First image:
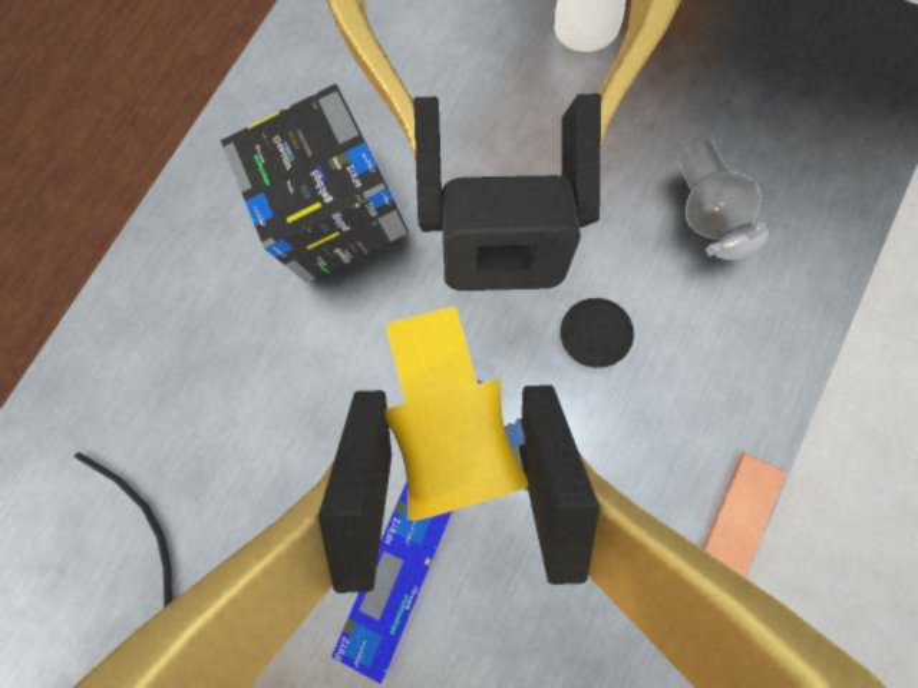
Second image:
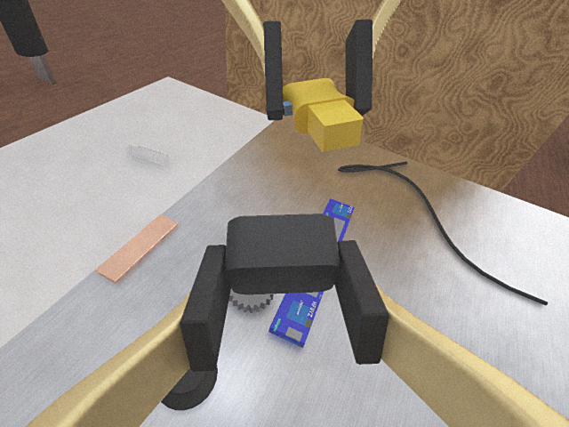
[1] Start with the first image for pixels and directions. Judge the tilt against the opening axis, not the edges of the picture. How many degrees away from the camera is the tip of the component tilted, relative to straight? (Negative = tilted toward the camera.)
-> -17°
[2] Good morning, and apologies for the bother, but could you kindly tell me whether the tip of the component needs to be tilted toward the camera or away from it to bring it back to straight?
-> Away
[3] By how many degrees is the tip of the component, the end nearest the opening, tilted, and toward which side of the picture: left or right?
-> 13° to the left
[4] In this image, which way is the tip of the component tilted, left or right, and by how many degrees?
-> Left, 13 degrees
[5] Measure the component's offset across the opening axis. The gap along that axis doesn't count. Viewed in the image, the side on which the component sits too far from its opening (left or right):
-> Left
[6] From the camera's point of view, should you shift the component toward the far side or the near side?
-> The far side
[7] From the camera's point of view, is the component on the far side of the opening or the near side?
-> The near side
